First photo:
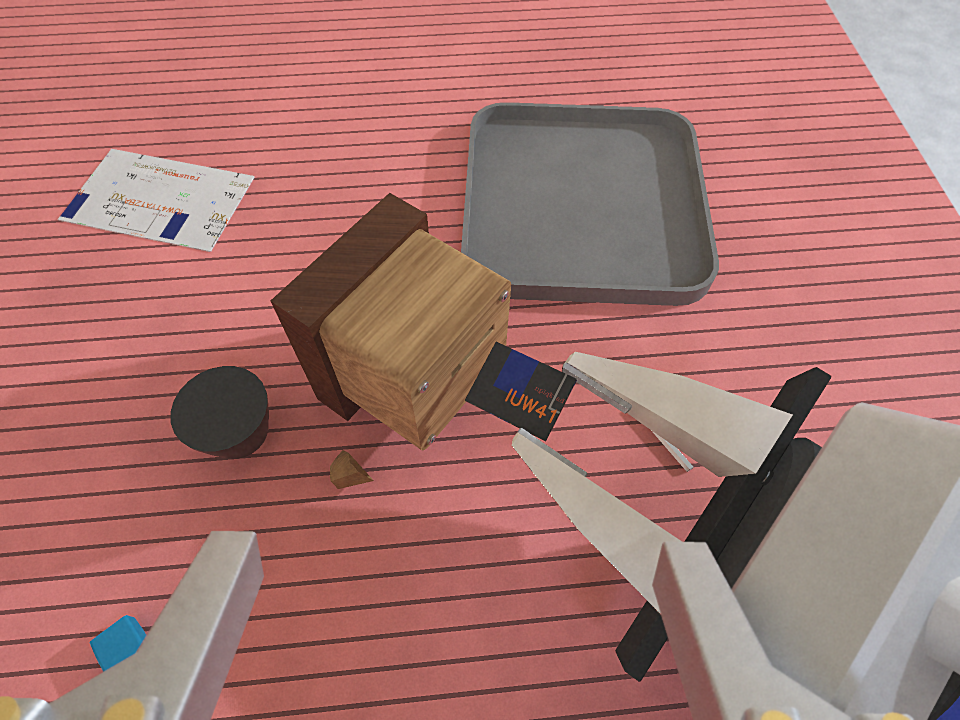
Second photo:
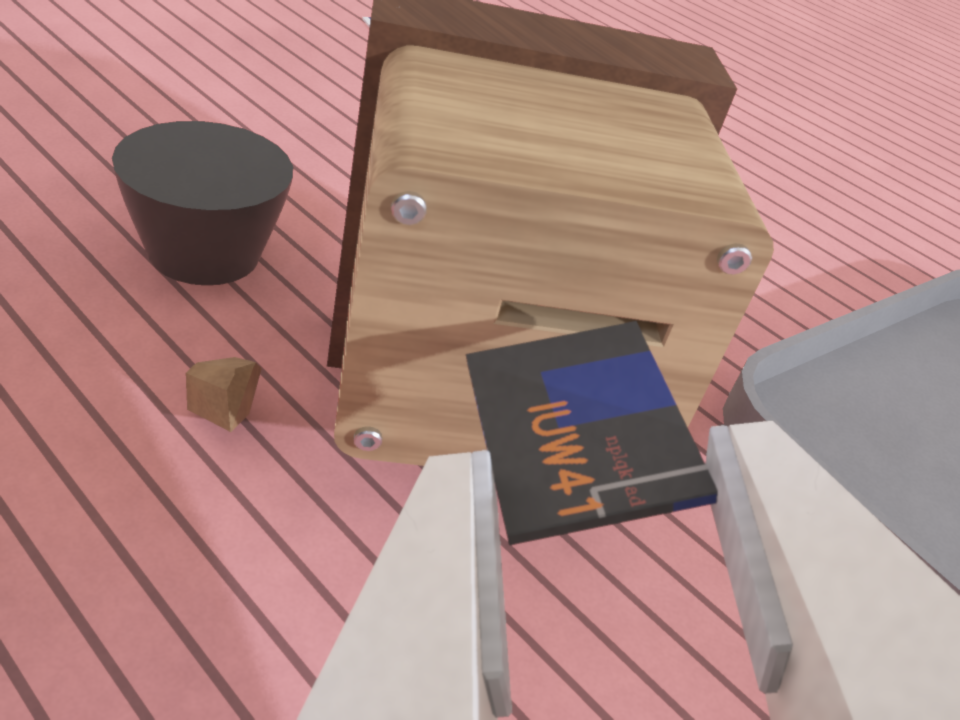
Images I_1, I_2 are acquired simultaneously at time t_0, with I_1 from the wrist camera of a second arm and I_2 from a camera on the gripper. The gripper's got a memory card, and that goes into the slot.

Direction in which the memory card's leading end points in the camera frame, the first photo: [-0.87, -0.42, 0.28]
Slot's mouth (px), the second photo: [584, 323]
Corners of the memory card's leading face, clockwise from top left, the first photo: [495, 341], [496, 342], [465, 401], [464, 400]

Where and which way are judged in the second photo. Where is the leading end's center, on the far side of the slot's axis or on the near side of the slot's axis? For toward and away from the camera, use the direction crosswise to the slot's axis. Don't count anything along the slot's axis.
Near side

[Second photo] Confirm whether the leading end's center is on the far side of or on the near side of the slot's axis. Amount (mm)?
Near side, 4.4 mm

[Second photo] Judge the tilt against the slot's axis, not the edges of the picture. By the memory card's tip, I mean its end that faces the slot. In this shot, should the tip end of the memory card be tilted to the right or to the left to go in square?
It should be tilted to the right.

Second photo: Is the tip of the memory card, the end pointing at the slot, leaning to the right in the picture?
No
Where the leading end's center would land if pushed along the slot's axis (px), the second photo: [545, 307]
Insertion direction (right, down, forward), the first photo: [-0.80, -0.52, 0.29]
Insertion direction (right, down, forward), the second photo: [-0.04, -0.65, 0.76]
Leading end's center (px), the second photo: [551, 342]
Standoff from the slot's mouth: 8.0 mm

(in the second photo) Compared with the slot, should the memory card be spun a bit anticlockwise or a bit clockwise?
clockwise
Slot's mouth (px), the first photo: [473, 350]
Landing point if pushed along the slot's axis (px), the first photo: [462, 359]
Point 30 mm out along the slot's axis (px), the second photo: [615, 476]
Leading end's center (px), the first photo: [480, 371]
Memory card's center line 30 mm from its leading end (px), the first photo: [556, 407]
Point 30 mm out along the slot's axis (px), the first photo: [541, 393]
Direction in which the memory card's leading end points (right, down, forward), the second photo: [-0.16, -0.63, 0.76]
